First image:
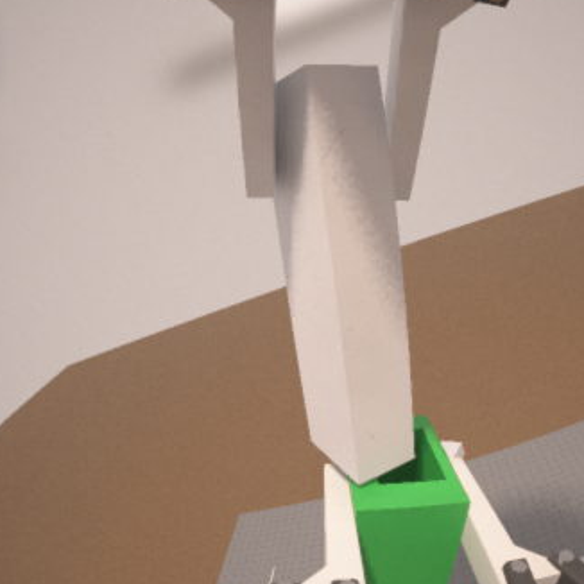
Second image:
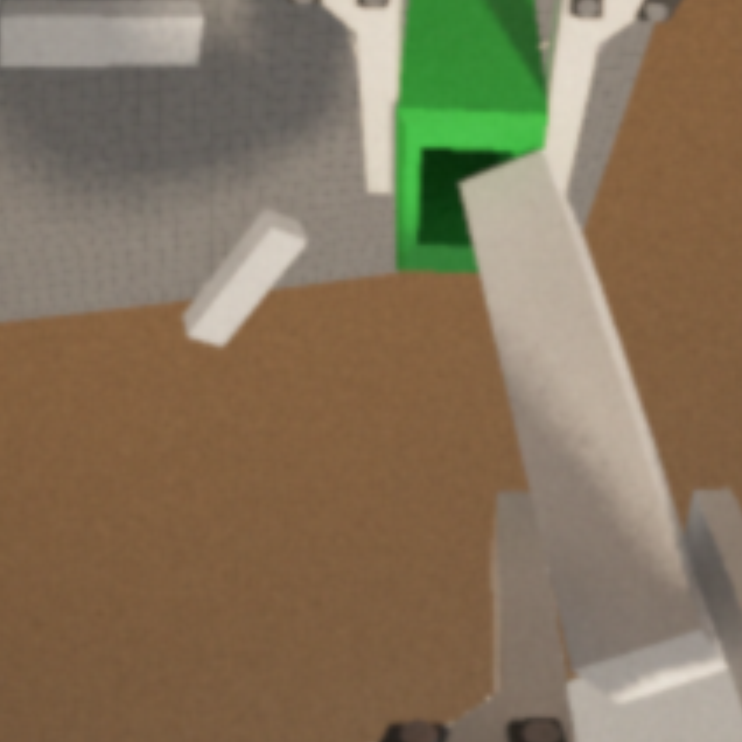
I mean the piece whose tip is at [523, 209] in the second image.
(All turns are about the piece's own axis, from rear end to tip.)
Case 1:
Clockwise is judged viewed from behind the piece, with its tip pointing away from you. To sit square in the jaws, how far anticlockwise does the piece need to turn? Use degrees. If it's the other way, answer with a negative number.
-25
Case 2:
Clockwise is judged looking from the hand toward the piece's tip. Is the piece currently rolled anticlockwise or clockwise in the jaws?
Anticlockwise
